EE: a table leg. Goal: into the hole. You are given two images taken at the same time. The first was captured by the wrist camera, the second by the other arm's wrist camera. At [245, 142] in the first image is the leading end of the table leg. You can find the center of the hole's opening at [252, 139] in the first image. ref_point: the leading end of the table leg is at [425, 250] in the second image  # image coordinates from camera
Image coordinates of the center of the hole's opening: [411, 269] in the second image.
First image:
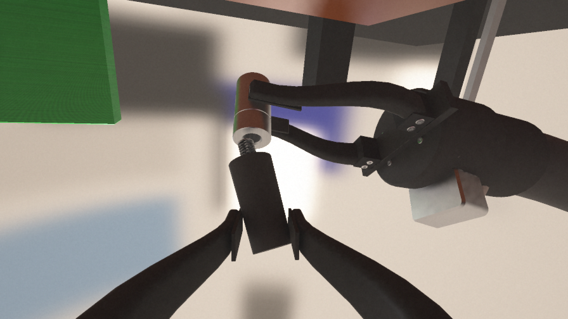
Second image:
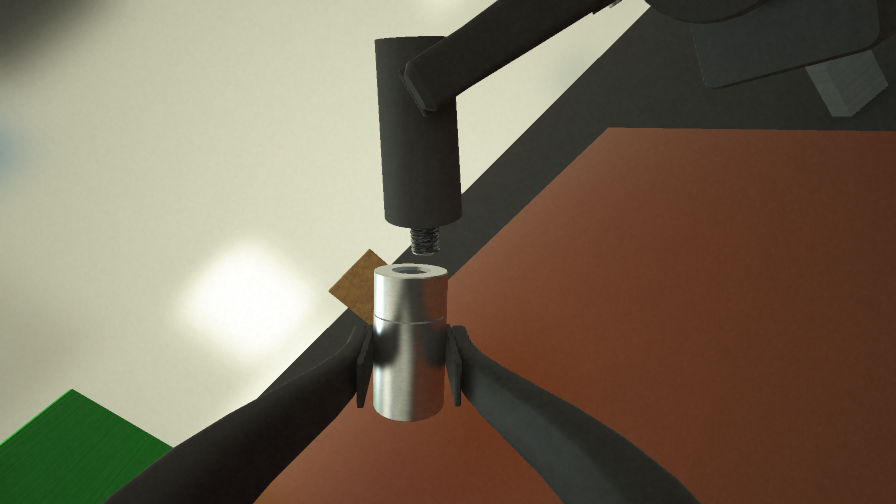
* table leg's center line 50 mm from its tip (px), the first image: [266, 223]
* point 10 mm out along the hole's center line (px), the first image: [251, 152]
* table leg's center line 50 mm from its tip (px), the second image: [416, 92]
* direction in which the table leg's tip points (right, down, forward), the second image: [0.03, 0.90, 0.44]
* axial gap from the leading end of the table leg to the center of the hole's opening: 6 mm
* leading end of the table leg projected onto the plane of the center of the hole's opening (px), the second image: [425, 267]
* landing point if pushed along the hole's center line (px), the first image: [245, 133]
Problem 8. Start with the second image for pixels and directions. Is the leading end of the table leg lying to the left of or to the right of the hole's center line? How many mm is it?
right, 5 mm
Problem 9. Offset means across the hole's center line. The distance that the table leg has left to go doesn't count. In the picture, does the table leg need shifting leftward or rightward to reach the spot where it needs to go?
It needs shifting leftward.
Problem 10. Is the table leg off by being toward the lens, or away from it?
Away from the lens, 5 mm.
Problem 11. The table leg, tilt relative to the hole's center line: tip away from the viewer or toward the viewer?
away
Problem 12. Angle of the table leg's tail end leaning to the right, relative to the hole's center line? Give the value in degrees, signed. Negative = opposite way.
-5
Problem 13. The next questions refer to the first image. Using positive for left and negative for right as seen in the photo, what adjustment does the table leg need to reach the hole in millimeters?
-4 mm
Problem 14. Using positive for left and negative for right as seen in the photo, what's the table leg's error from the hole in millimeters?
+4 mm
